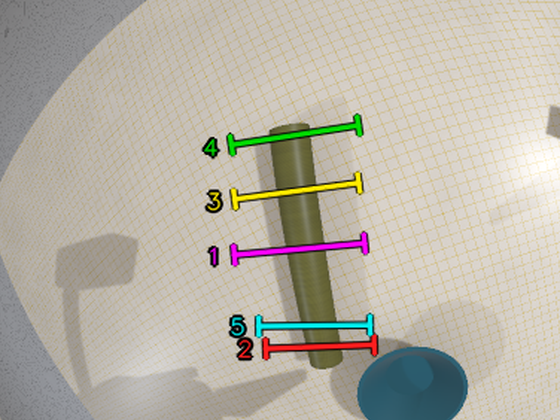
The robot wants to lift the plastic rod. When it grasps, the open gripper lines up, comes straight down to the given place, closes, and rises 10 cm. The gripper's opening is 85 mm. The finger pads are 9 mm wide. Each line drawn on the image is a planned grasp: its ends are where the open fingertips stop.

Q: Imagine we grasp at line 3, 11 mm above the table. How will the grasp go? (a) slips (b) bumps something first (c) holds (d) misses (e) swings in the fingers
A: c
